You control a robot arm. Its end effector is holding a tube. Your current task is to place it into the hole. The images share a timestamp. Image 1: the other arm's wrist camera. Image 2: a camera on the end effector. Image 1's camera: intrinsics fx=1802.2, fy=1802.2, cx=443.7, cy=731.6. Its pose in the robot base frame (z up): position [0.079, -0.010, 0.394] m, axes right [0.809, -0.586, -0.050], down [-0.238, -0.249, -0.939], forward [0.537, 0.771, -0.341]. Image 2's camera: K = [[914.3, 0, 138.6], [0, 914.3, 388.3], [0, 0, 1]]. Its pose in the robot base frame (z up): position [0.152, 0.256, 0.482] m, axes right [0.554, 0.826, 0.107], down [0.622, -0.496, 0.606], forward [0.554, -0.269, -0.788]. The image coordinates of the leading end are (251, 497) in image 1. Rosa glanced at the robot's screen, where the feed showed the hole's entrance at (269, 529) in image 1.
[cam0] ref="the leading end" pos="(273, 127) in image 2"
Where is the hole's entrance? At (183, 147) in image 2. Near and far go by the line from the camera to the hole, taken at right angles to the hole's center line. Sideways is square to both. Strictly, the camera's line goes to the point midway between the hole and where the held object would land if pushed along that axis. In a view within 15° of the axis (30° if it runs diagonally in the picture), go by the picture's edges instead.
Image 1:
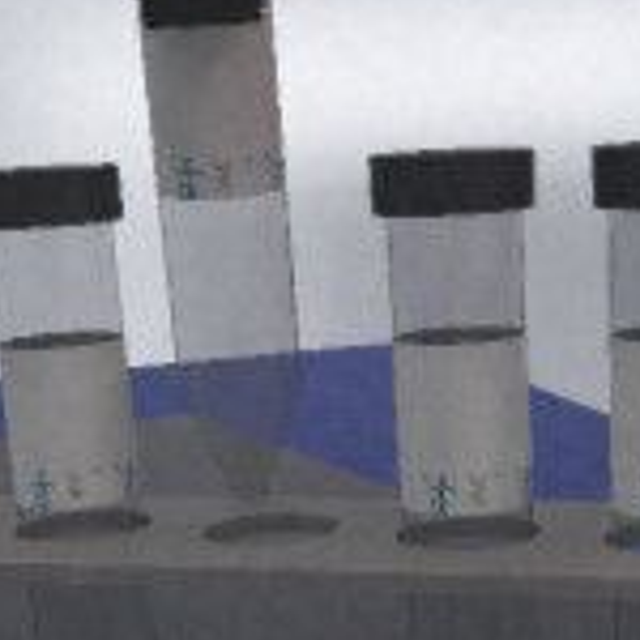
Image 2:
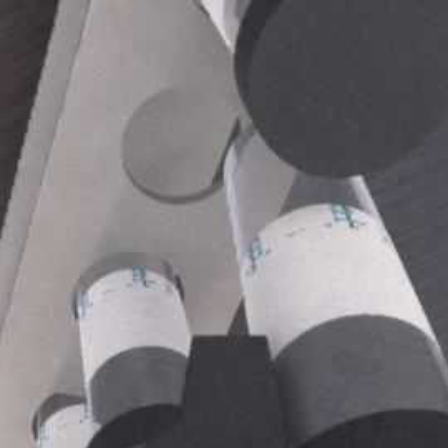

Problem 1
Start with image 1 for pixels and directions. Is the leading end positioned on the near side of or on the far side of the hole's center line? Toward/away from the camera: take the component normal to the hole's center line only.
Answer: Far side
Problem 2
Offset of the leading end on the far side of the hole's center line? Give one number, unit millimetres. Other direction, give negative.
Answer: 16.1
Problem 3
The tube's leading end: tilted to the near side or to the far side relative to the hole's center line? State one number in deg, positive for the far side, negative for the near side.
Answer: 6.1
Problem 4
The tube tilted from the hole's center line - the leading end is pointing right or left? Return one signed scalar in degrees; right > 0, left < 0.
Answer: 0.4
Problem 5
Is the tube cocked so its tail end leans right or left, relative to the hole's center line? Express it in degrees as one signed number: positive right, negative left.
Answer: -0.4
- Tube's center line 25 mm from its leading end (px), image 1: (237, 352)
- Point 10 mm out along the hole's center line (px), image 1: (264, 468)
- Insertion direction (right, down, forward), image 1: [0.05, 0.94, 0.34]
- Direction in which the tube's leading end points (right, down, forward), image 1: [0.04, 0.90, 0.44]
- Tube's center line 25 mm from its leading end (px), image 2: (292, 188)
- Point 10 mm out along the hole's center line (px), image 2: (191, 170)
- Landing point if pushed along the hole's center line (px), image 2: (271, 123)
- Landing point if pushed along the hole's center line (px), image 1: (252, 508)
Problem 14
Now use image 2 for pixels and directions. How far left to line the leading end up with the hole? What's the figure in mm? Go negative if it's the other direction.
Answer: 15.9
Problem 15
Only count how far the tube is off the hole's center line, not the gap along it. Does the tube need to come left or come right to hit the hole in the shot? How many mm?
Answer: Left, 15.9 mm
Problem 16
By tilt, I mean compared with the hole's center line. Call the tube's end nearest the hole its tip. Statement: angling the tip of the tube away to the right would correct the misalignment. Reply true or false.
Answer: false
